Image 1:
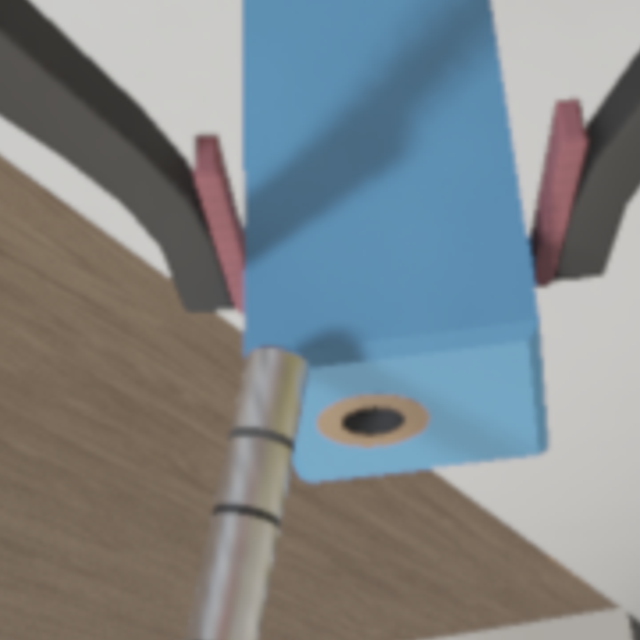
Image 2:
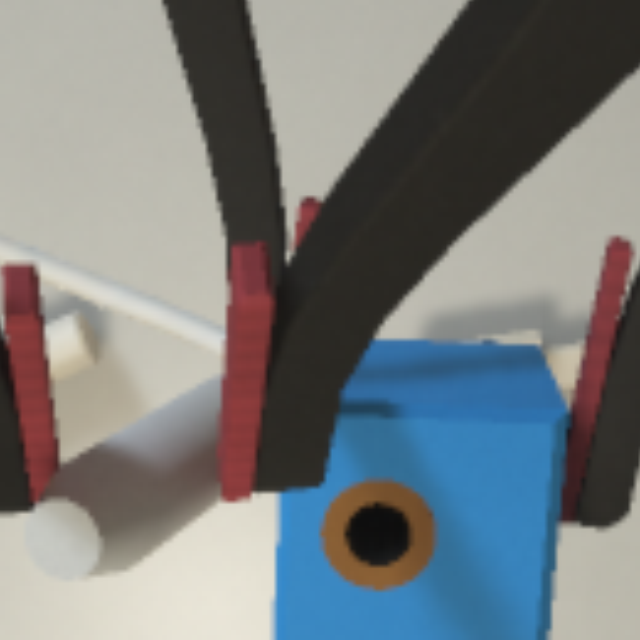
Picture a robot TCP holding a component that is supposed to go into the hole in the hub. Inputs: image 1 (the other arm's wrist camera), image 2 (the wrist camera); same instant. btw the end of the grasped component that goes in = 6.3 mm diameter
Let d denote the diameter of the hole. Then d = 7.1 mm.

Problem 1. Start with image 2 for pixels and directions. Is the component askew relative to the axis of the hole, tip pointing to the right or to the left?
Right
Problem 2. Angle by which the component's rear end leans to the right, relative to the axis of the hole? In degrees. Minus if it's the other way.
-13
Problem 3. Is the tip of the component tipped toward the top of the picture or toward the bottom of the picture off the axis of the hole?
Up
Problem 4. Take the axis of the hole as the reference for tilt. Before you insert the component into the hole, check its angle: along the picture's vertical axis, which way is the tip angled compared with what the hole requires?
Up
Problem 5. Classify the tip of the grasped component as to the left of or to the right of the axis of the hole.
Left
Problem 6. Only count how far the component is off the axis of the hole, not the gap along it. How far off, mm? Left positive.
6 mm
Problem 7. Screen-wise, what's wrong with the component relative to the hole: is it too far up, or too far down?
It's too far up on the screen.
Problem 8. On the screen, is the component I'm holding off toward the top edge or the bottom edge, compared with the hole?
top
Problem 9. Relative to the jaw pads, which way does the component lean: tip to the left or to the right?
Right
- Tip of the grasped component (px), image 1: x=280, y=354
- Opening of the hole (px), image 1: x=372, y=421
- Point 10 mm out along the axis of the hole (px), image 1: x=378, y=505
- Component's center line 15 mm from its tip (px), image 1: x=250, y=499
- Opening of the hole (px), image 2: x=378, y=534
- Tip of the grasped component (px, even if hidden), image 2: x=327, y=362
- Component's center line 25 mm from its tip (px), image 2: x=250, y=413
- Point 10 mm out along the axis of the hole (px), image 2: x=375, y=555
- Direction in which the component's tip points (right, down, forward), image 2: [0.44, -0.29, 0.85]
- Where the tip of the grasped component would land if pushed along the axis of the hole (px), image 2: x=327, y=360
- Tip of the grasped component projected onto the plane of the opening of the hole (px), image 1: x=279, y=341
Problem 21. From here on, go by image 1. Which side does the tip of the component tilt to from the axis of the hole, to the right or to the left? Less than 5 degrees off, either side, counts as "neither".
Right
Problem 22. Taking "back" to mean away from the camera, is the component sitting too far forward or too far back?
too far forward
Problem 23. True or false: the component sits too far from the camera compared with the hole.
False
